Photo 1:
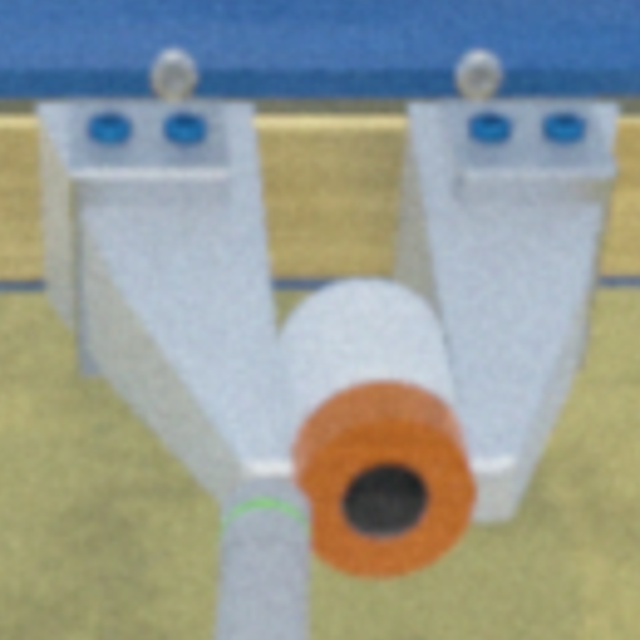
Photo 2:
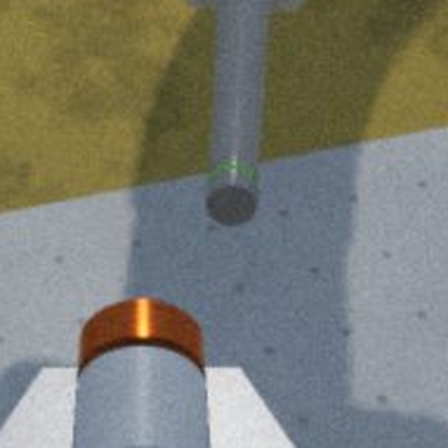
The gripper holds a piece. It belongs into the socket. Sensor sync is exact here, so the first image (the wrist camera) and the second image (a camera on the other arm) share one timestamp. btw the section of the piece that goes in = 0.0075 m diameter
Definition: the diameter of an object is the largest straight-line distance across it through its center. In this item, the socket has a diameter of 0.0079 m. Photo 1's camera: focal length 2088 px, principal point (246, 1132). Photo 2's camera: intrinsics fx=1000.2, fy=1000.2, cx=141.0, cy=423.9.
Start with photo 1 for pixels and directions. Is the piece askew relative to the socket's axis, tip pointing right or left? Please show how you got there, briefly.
Tip at (266, 513)
10 mm back along its center line: (263, 584)
If it were straight, that would be at (274, 584)
The difference has a component of 11.3 px left
At about 12.28 px/mm, that's 11.3 / 12.28 = 0.9 mm
Its tail end leans asin(0.9 / 10) = 5° that way, so its tip points right
So: right
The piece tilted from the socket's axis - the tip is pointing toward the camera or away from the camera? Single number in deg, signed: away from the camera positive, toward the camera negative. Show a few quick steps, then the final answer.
Tip at (266, 513)
10 mm back along its center line: (263, 584)
If it were straight, that would be at (274, 584)
The difference has a component of 1.9 px toward the camera
At about 10.24 px/mm, that's 1.9 / 10.24 = 0.2 mm
Its tail end leans asin(0.2 / 10) = 1° that way, so its tip points away from the camera
So: +1
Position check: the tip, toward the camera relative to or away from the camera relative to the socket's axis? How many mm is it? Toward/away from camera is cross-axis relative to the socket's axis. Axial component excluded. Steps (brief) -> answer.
Photo 1: tip at (266, 513), socket at (385, 501)
Photo 2: tip at (231, 206), socket at (141, 344)
Let g be the gap along the axis, d the offset away from photo 1's camera, and s the offset to the right in photo 1
s ≈ -10.6 mm
In photo 1 it looks -1.1 mm out along the axis: 0.57 g + 0.82 d + 0.04 s = -1.1
In photo 2 it looks 19.5 mm out along the axis: 0.72 g - 0.68 d + 0.13 s = 19.5
Solving: g = 17.0 mm, d = -12.7 mm
So: toward, 12.7 mm
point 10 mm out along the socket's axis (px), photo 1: (396, 565)
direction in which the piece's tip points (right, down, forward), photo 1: [0.03, -0.77, 0.64]
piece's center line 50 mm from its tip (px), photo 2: (242, 21)
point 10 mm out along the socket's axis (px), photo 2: (141, 294)
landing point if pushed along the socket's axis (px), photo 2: (239, 289)
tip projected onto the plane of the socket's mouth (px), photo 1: (252, 403)
